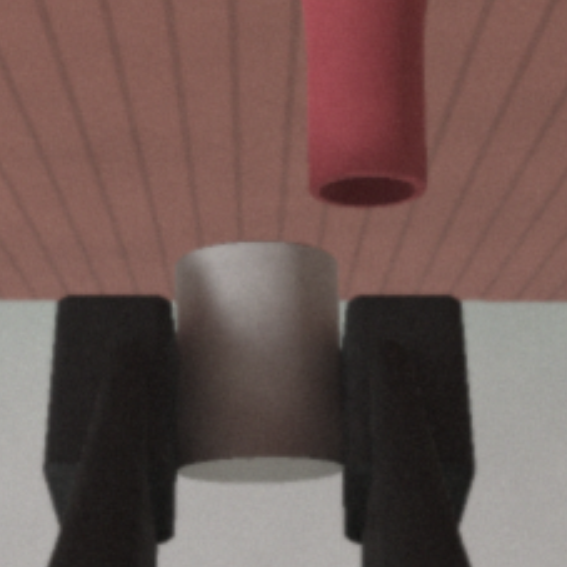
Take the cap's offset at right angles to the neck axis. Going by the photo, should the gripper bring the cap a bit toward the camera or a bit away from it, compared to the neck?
A bit away from the camera, 7.1 mm.
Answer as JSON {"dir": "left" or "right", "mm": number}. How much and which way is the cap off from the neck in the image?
{"dir": "left", "mm": 10.7}
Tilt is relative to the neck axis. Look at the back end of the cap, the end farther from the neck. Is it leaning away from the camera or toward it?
Toward it
